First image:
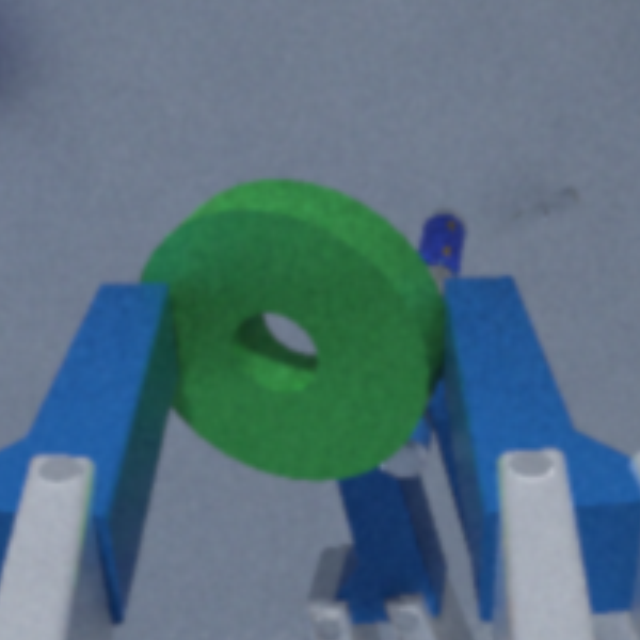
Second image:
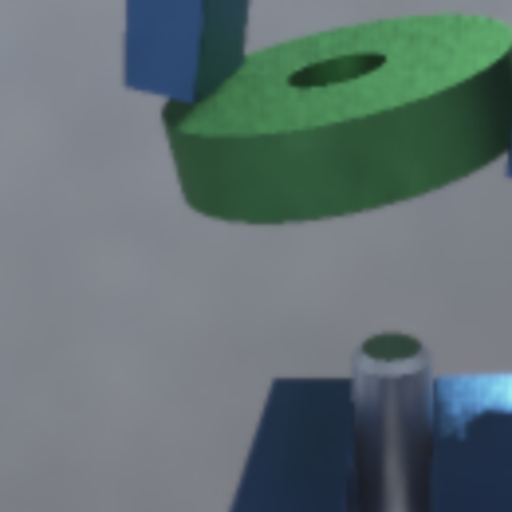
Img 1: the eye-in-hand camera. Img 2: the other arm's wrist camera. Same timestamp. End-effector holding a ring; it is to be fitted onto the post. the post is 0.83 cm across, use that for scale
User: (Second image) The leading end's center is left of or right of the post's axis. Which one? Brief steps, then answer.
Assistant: Leading end at (355, 151), post at (391, 346)
Gap along the axis ≈ 8.6 mm
Pushed straight on, it lands at (358, 217)
Its miss has a component of 27.7 px left
Scale that way ≈ 8.91 px/mm
Offset = 27.7 / 8.91 = 3.1 mm
Answer: Left

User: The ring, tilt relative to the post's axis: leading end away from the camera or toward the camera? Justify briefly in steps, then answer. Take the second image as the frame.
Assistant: If it were straight, the ring would be seen about 69° from end-on
It's seen about 72° from end-on
Its tail end leans 72 - 69 = 3° away from the camera, so its leading end points toward the camera
Answer: Toward

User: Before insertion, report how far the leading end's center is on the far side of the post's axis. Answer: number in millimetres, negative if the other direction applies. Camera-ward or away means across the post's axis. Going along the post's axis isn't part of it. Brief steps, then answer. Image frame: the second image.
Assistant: The second image: leading end at (355, 151), post at (391, 346)
The first image: leading end at (303, 316), post at (401, 461)
Let g be the gap along the axis, d the offset away from the second image's camera, and s the offset to the right in the second image
s ≈ -3.1 mm
In the second image it looks 23.6 mm out along the axis: 0.88 g + 0.48 d + 0.01 s = 23.6
In the first image it looks -17.8 mm out along the axis: 0.6 g - 0.72 d - 0.35 s = -17.8
Solving: g = 8.6 mm, d = 33.4 mm
Answer: 33.4

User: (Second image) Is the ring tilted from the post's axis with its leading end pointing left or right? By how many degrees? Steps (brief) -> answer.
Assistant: Leading end at (355, 151)
10 mm back along its center line: (337, 73)
If it were straight, that would be at (352, 72)
The difference has a component of 15.8 px left
At about 8.43 px/mm, that's 15.8 / 8.43 = 1.9 mm
Its tail end leans asin(1.9 / 10) = 11° that way, so its leading end points right
Answer: Right, 11 deg
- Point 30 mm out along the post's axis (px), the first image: (377, 586)
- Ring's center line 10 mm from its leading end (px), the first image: (276, 351)
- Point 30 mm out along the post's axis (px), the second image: (382, 66)
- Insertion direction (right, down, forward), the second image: [0.01, 0.96, 0.29]
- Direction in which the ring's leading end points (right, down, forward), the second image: [0.20, 0.95, 0.25]
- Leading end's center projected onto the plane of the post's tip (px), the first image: (313, 288)

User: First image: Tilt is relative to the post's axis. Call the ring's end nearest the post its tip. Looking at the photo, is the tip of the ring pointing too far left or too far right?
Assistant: It's pointing too far right.

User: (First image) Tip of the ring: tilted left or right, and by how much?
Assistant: Right by 11°
